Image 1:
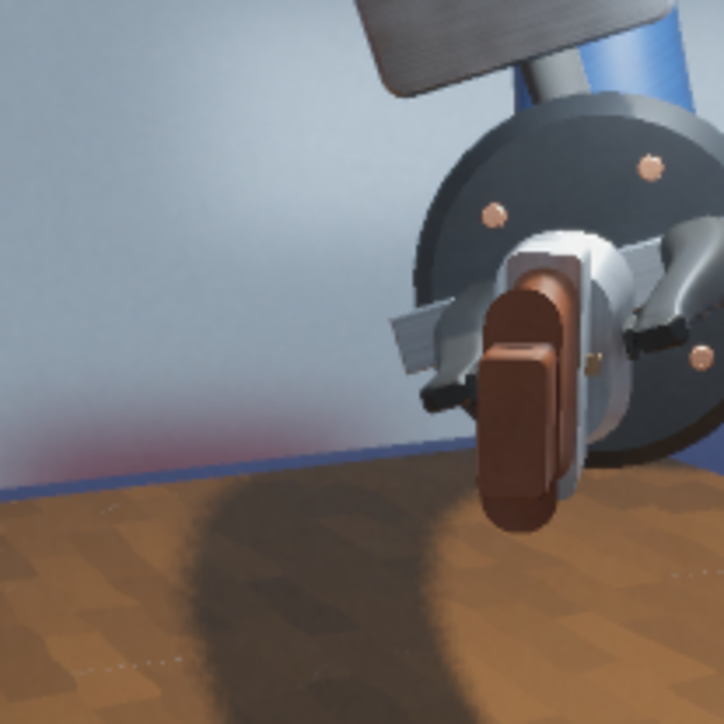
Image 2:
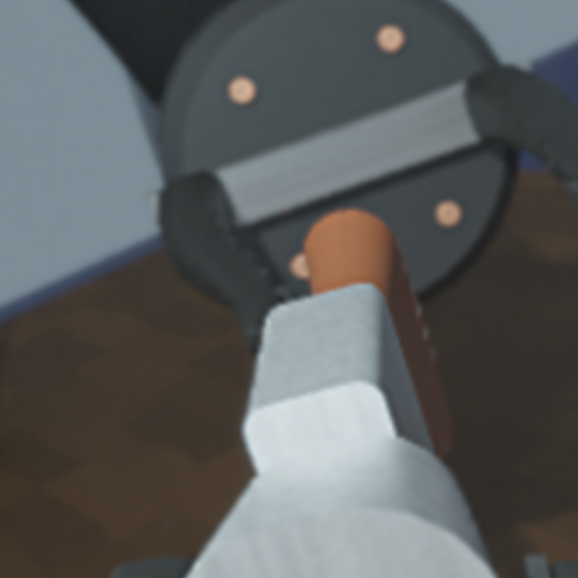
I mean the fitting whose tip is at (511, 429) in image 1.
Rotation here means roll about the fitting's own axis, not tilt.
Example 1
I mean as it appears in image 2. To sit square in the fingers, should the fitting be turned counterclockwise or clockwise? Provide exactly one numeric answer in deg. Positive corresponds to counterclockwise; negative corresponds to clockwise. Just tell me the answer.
-17
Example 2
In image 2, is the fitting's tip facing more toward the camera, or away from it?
Away
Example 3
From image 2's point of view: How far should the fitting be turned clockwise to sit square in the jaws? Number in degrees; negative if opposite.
17
